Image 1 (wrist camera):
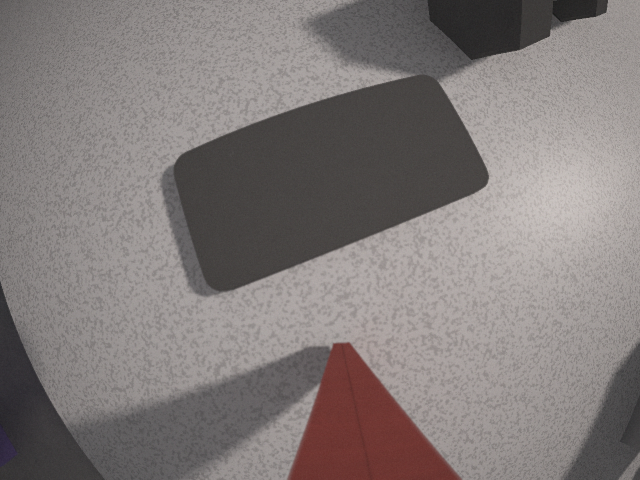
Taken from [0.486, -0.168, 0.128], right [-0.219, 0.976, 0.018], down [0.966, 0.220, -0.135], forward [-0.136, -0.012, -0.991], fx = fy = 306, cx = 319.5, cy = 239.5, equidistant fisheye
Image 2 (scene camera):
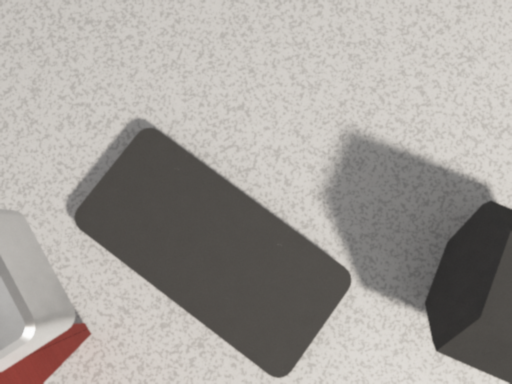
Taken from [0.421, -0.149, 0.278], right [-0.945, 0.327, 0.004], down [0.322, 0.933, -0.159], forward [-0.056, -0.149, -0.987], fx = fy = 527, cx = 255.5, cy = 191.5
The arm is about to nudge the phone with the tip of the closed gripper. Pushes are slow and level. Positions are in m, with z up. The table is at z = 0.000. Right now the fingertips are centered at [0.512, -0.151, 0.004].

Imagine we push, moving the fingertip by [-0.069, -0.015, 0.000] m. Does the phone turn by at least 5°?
No

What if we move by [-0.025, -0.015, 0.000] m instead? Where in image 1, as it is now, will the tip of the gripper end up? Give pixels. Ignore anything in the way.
[318, 286]

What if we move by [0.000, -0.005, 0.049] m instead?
[340, 393]
